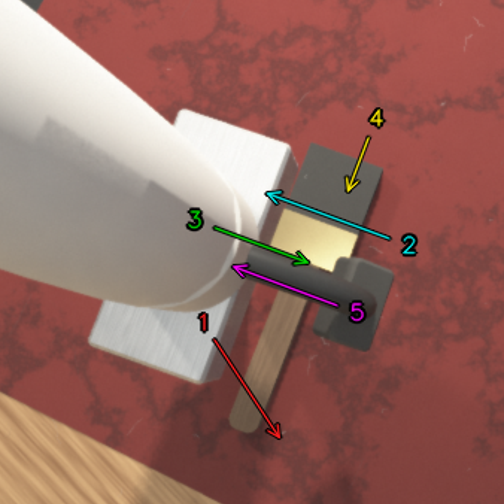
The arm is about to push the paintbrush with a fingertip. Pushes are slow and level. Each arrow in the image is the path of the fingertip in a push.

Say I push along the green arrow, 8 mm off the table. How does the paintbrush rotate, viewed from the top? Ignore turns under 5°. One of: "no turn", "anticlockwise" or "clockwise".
no turn

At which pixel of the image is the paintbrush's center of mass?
(307, 261)

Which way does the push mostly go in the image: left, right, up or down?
right

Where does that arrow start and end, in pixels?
From (214, 227) to (307, 262)
